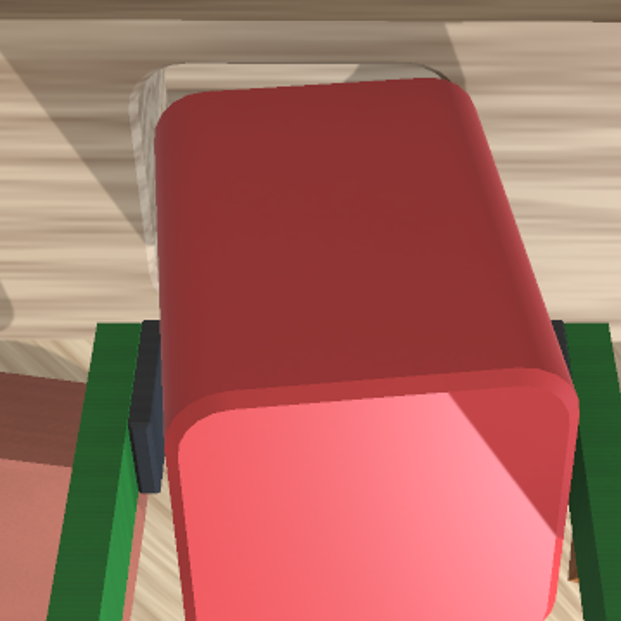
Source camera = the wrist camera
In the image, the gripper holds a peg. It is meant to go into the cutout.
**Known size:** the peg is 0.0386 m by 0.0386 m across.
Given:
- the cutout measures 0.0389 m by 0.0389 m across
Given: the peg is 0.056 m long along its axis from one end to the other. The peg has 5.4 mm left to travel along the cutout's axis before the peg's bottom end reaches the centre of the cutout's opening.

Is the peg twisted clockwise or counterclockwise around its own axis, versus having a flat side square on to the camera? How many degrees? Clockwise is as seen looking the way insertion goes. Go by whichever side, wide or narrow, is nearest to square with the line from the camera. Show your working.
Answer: Across its leading end, its midline runs from (173, 227) to (460, 207)
Square to the camera, that would run from (176, 242) to (460, 192)
So it's rolled about 7° clockwise
Answer: clockwise, 7°

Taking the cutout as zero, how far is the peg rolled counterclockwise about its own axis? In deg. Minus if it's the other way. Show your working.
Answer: Across its leading end, its midline runs from (173, 227) to (460, 207)
Matched to the cutout, that would run from (173, 227) to (460, 207)
So it's rolled about 0°
Answer: 0

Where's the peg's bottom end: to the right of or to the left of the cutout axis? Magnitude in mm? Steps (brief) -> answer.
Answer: Leading end at (318, 217), cutout at (298, 197)
Gap along the axis ≈ 5.4 mm
Pushed straight in, it lands at (318, 190)
Its miss has a component of 20.0 px right
Scale that way ≈ 7.81 px/mm
Offset = 20.0 / 7.81 = 2.6 mm
Answer: right, 2.6 mm

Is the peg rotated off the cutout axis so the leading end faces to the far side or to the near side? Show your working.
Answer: If it were straight, the peg would be seen about 39° from end-on
It's seen about 34° from end-on
Its tail end leans 39 - 34 = 5° to the near side, so its leading end points to the far side
Answer: far side

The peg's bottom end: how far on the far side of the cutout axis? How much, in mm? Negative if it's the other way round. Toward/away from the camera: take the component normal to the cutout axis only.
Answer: -1.2

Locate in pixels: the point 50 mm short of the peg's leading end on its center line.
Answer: (368, 496)

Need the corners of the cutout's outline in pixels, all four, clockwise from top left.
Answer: (131, 67), (458, 69), (442, 309), (160, 308)

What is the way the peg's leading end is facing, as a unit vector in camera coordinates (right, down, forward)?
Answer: [-0.12, -0.66, 0.74]

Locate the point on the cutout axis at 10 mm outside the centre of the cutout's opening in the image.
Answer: (296, 248)

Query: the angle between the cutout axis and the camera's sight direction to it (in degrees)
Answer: 39°
